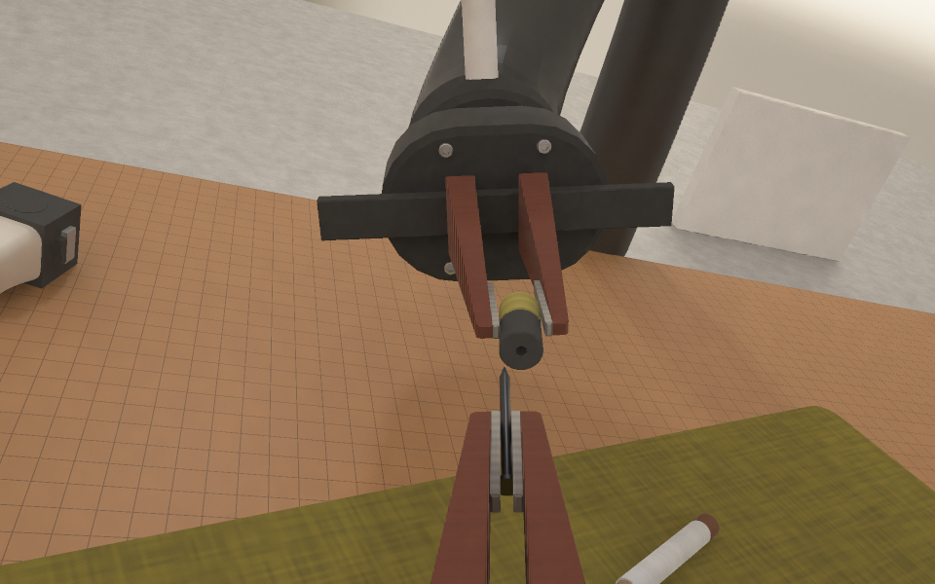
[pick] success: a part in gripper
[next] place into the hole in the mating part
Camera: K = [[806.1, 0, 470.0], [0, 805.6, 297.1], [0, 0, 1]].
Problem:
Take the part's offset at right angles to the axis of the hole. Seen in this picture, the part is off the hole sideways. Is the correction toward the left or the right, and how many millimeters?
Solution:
Toward the right, 4.0 mm

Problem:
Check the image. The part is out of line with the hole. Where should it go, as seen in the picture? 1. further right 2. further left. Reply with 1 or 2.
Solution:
1

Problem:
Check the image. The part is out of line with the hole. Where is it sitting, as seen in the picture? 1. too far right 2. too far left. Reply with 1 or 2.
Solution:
2

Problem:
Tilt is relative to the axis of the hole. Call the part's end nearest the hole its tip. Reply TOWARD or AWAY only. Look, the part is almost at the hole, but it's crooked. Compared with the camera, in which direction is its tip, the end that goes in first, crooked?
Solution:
TOWARD

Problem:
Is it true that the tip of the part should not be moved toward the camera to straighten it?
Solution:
Yes

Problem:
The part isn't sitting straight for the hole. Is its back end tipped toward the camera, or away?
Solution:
Away

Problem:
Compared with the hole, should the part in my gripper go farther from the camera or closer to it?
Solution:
It should go farther from the camera.

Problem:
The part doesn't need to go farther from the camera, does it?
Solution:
Yes, it does.
